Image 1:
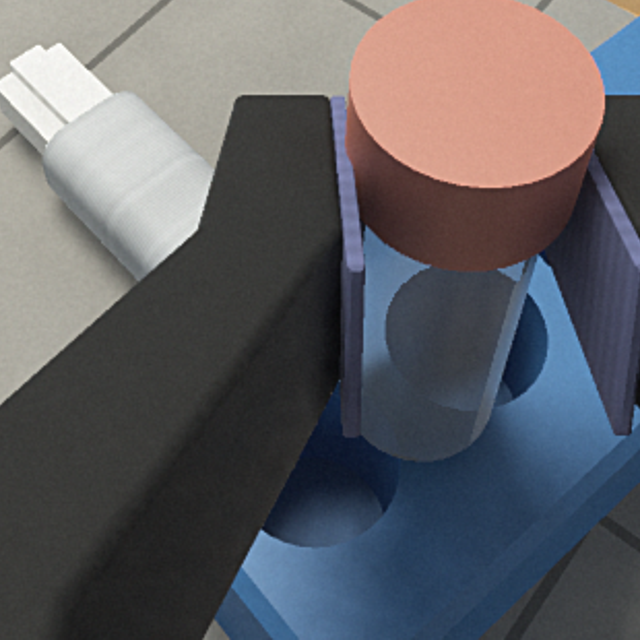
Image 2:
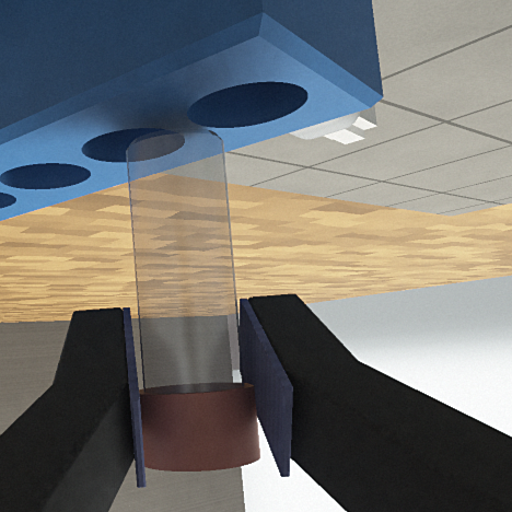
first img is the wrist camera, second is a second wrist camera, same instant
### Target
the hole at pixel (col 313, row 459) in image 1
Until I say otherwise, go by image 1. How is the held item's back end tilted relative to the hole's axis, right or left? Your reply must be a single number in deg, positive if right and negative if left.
0
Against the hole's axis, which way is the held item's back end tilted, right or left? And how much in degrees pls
0°
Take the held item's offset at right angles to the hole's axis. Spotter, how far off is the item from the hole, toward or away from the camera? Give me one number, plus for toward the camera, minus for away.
-7.8 mm
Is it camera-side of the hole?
No.
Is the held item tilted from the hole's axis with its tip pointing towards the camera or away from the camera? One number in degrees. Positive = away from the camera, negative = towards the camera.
-2
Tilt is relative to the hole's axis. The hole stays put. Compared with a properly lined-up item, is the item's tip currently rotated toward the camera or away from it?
The tip is rotated 2° toward the camera.
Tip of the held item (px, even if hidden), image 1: (416, 393)
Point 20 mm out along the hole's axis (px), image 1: (318, 375)
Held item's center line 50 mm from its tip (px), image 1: (475, 87)
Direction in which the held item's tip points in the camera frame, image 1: [-0.01, 0.64, 0.76]
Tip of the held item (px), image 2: (173, 142)
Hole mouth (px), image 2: (246, 106)
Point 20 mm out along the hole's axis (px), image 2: (259, 236)
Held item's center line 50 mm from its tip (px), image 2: (198, 455)
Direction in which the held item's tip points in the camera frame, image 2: [-0.07, -1.00, 0.06]
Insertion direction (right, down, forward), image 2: [-0.08, -0.99, 0.10]
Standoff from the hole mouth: 0.25 cm
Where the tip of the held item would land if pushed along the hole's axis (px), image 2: (172, 126)
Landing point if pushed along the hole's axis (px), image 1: (414, 403)
